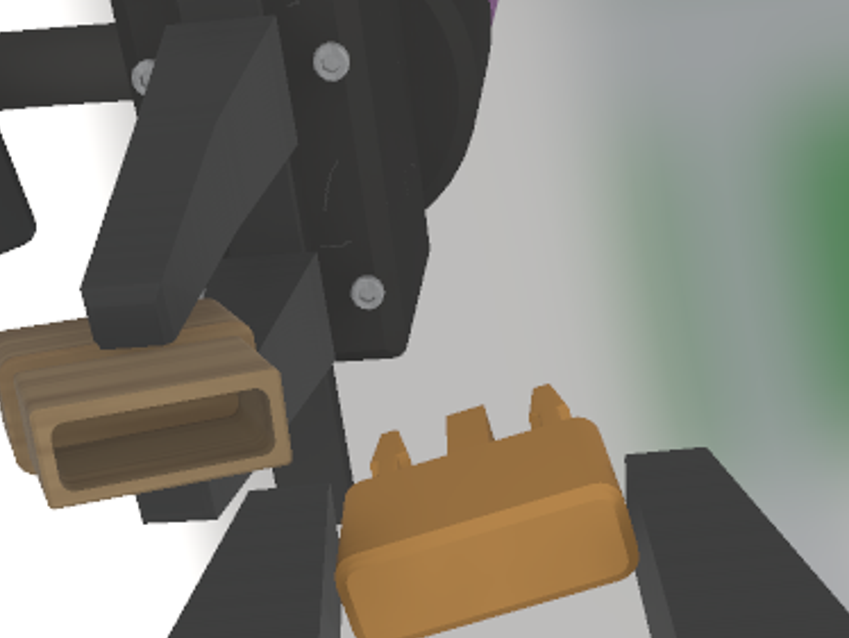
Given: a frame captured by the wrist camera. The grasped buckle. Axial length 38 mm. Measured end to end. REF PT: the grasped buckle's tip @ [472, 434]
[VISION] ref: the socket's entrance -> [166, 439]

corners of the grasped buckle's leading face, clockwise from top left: [379, 434], [550, 382], [565, 434], [396, 485]
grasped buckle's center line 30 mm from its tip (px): [483, 537]
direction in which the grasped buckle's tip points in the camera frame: [-0.03, -0.40, 0.92]
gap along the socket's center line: 3.5 mm
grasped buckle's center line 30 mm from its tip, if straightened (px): [592, 517]
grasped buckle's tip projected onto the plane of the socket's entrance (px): [461, 426]
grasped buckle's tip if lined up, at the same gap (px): [172, 448]

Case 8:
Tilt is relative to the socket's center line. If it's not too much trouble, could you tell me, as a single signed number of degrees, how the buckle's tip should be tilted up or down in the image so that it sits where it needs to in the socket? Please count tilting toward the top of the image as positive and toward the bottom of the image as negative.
-2°

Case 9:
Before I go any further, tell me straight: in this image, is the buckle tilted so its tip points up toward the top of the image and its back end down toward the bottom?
Yes

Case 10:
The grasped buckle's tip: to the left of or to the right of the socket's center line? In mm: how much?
right, 30.7 mm

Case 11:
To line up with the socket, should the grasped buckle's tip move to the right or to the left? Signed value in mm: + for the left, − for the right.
+30.7

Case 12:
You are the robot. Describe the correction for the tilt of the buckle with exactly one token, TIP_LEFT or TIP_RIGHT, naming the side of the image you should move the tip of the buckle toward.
TIP_LEFT

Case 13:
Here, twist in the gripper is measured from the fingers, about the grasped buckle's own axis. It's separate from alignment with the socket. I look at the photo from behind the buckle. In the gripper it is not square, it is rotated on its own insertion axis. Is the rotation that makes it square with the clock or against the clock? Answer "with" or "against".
with

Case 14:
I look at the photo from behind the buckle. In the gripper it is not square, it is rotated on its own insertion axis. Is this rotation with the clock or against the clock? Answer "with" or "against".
against

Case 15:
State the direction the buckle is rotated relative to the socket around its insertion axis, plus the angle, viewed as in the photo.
counterclockwise, 12°

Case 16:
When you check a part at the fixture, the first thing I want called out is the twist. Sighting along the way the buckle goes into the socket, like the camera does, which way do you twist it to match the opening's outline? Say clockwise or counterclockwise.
clockwise
